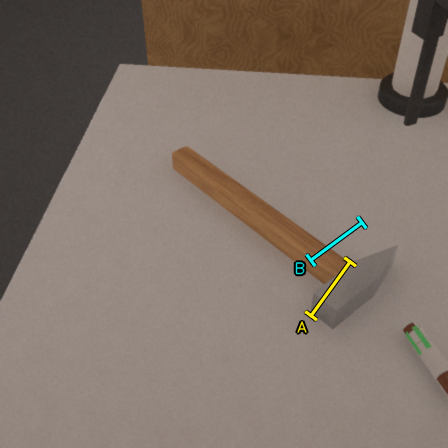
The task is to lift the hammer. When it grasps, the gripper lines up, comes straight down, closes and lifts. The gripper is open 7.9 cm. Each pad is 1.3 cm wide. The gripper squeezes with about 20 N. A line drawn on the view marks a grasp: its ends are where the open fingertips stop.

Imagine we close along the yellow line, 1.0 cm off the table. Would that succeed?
Yes
